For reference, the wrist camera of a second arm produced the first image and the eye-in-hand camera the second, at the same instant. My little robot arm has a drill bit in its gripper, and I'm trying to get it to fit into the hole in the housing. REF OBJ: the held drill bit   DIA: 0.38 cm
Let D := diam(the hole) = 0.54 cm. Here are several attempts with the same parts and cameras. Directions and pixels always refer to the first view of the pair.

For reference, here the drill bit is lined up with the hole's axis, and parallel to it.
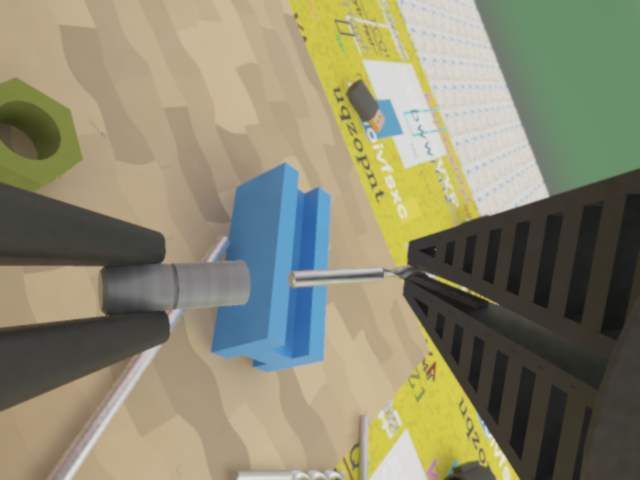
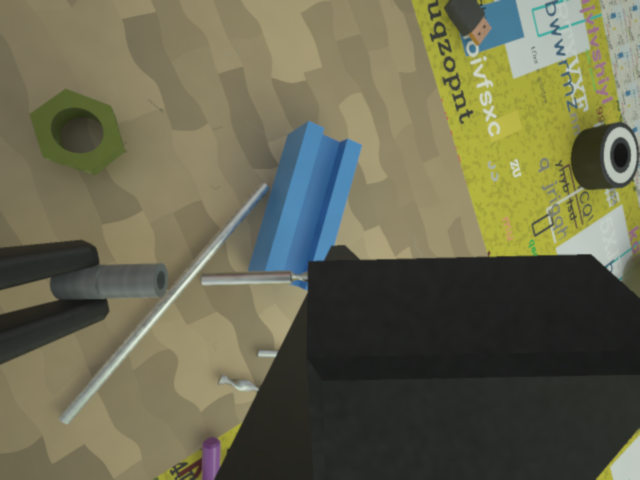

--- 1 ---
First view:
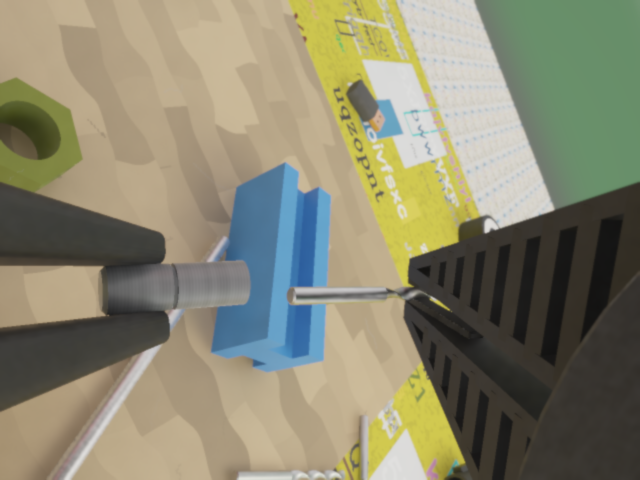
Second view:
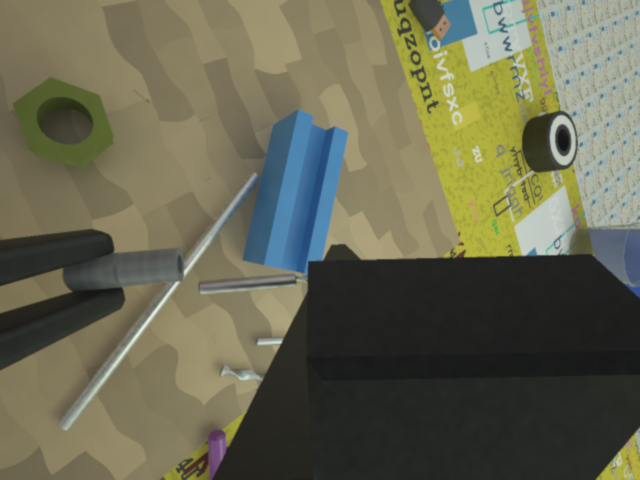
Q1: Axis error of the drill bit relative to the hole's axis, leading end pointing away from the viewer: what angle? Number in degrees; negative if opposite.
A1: -5
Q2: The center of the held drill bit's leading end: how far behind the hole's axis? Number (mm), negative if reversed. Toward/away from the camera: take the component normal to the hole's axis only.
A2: -10.3
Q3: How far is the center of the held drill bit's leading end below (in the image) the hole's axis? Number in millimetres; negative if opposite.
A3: 3.6
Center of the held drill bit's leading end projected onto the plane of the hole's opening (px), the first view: (260, 298)
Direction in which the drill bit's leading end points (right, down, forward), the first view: [-0.84, -0.04, -0.55]

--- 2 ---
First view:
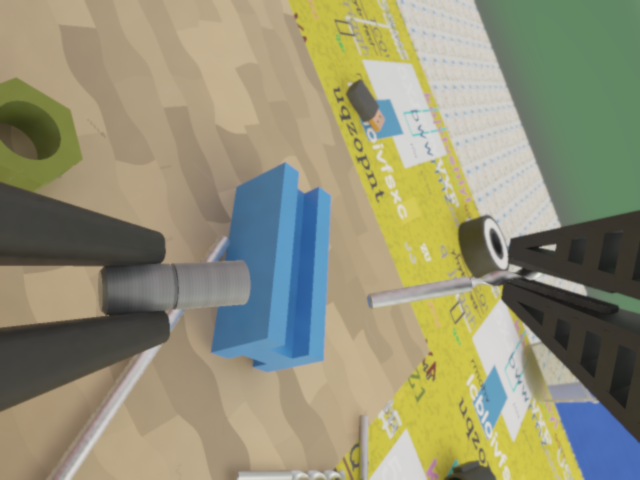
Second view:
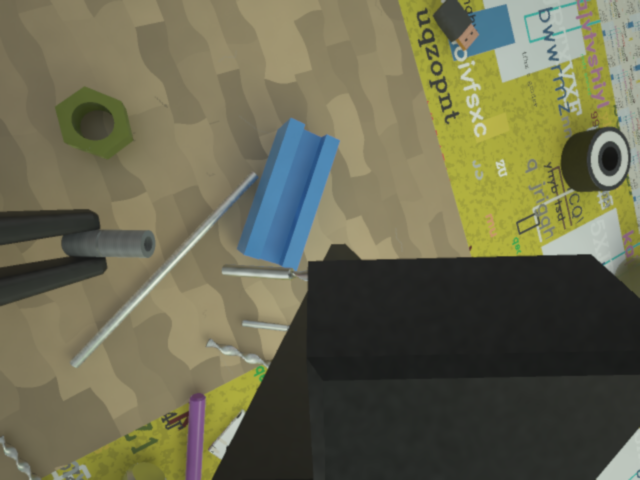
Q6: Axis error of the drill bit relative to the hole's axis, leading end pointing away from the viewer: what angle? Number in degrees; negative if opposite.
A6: 20
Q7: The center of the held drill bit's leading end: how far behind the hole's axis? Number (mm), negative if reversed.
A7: -6.2
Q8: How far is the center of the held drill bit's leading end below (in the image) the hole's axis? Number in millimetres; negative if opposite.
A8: 6.5
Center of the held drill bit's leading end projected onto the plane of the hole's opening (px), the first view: (254, 311)
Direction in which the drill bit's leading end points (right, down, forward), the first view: [-0.98, 0.15, -0.16]

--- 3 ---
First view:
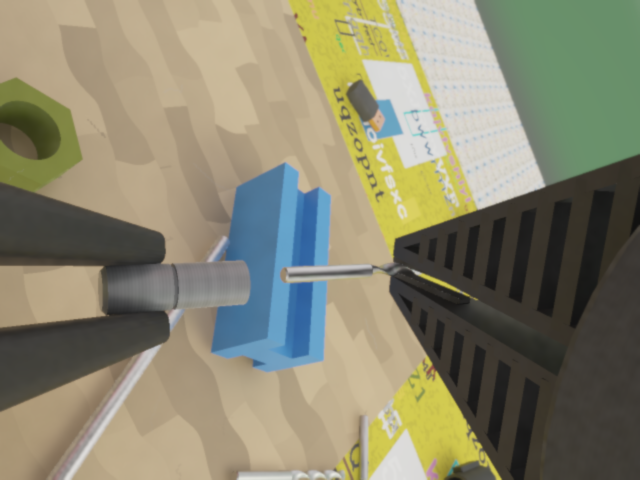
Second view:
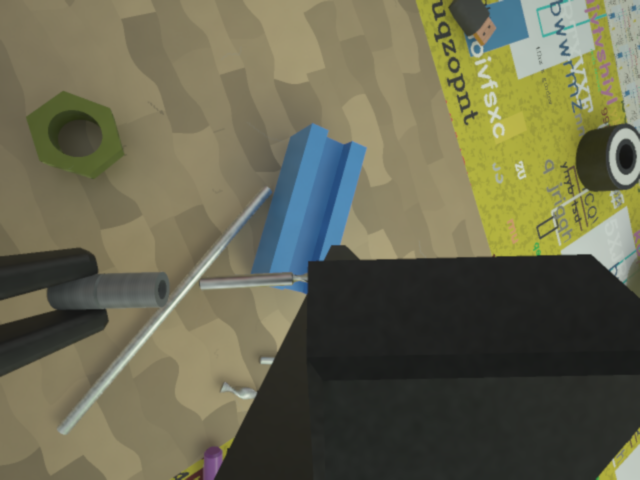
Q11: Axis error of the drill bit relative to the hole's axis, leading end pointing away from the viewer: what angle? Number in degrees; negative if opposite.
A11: -4
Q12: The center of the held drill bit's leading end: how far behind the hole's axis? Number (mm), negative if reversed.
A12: 0.9
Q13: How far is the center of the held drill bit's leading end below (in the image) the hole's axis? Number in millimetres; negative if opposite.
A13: -1.1
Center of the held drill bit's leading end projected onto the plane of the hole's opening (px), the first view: (240, 277)
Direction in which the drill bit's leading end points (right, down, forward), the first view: [-0.84, 0.01, -0.55]
